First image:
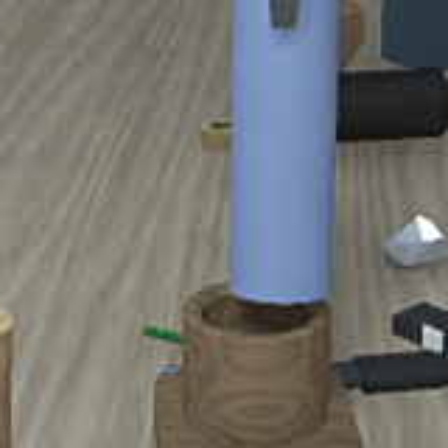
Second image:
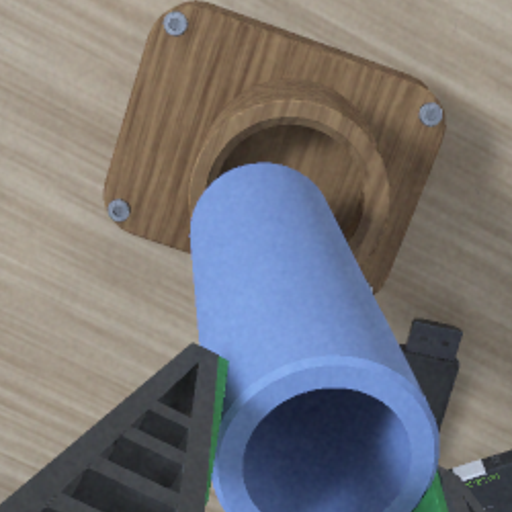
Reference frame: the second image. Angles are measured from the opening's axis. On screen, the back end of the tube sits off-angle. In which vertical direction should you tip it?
Up
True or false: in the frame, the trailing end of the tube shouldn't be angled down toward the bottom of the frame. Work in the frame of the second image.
True
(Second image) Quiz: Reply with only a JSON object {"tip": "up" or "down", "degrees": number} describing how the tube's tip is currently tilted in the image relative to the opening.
{"tip": "up", "degrees": 3}
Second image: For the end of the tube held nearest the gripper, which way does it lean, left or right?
right
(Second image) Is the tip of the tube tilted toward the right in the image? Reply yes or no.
no
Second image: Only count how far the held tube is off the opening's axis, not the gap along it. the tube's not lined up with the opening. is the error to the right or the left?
to the left
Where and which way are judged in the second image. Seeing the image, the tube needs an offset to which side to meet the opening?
The right
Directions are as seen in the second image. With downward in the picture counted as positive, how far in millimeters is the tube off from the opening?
+4.8 mm
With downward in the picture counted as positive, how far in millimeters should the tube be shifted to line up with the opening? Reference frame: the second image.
-4.8 mm
